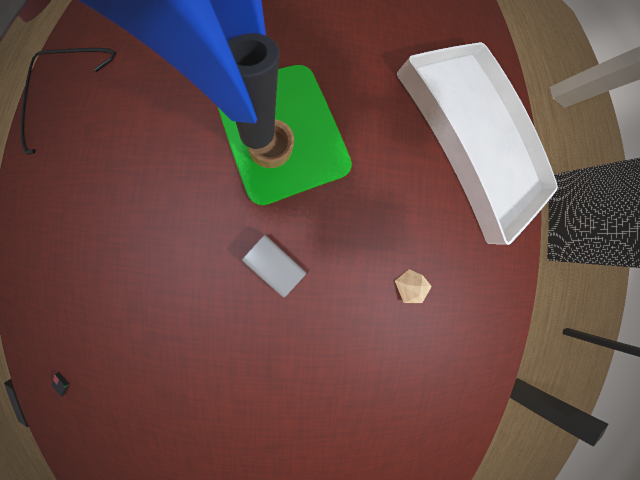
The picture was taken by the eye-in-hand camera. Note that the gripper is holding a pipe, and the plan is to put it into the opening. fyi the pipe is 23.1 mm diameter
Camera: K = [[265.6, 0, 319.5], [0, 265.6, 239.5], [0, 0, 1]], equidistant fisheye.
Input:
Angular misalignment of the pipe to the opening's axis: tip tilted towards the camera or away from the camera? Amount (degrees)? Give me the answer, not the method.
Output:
0.0°
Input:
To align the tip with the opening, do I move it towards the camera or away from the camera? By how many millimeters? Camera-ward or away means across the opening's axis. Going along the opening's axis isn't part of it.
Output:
5 mm towards
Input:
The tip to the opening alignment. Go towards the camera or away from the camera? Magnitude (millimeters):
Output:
5 mm towards
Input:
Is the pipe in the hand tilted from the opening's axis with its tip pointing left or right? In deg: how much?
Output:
0.0°
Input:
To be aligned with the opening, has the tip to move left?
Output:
No
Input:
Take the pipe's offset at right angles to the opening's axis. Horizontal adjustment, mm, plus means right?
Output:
9 mm
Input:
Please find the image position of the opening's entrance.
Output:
(270, 139)
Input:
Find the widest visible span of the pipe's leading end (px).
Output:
35
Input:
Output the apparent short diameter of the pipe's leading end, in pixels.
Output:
31
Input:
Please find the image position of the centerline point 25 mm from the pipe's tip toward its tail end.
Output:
(255, 116)
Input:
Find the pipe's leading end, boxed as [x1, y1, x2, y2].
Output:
[239, 117, 274, 148]
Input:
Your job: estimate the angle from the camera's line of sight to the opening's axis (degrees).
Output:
21.0
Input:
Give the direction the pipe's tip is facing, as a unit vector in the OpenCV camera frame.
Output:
[-0.18, -0.01, 0.98]
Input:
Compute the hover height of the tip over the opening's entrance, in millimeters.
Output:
3
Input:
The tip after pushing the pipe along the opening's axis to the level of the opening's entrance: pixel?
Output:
(257, 134)
